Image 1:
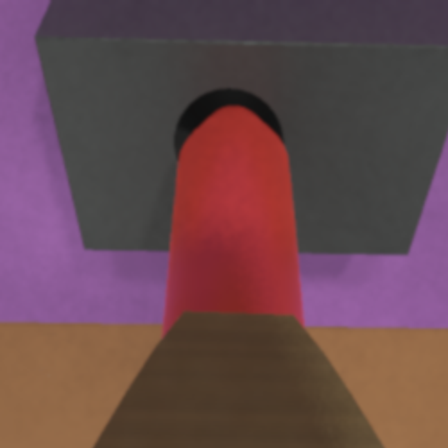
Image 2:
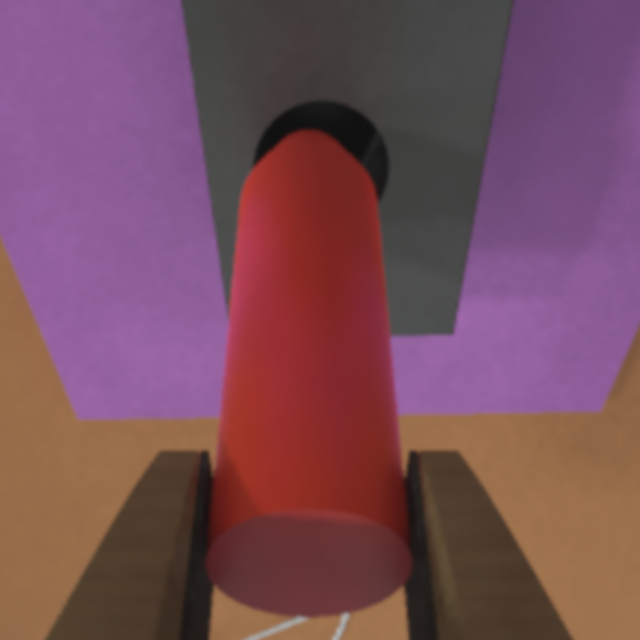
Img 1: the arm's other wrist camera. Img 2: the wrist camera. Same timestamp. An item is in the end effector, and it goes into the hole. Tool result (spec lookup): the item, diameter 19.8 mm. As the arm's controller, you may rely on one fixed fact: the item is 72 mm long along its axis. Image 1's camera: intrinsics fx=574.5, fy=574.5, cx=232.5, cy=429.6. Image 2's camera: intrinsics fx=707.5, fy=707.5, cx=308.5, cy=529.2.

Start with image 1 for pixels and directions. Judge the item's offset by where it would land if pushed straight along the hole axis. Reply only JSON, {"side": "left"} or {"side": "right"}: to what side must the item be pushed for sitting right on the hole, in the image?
{"side": "left"}

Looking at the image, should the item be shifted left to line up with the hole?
Yes

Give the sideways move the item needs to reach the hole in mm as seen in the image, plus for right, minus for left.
-1 mm

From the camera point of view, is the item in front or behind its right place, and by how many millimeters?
In front, 2 mm

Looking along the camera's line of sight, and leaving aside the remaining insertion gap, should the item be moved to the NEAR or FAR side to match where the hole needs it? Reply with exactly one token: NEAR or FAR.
FAR
